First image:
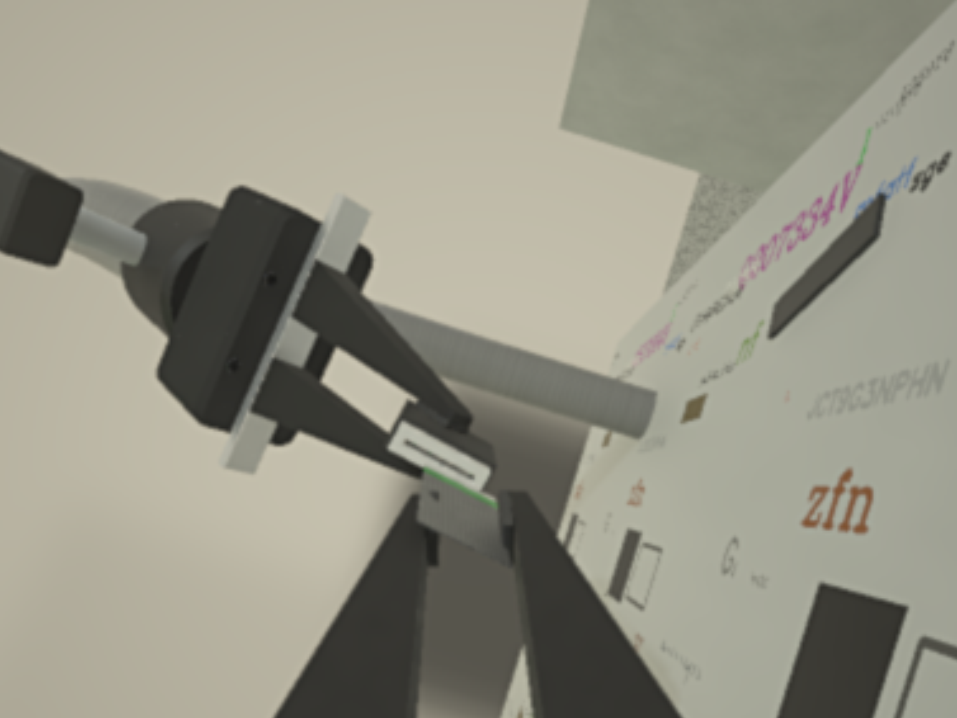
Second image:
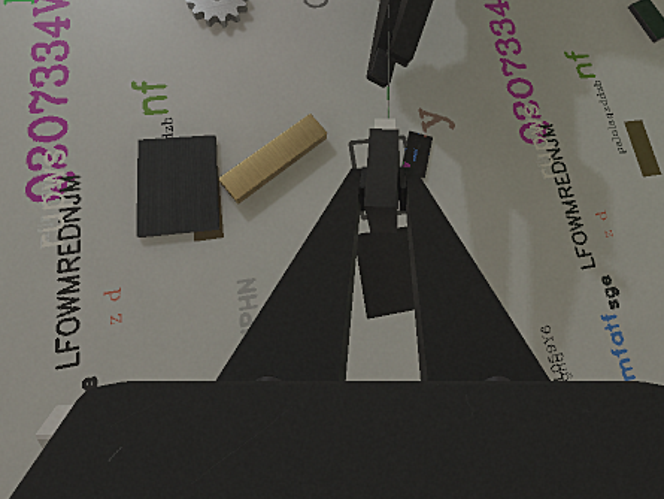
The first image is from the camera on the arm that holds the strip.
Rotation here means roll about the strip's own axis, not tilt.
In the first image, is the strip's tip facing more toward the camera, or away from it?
Away
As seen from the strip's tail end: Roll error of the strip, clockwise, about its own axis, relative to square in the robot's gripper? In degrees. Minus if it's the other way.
30
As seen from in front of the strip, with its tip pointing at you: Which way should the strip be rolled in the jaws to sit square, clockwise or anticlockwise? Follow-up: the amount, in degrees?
Clockwise, 30°
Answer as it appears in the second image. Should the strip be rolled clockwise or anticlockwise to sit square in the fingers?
Clockwise
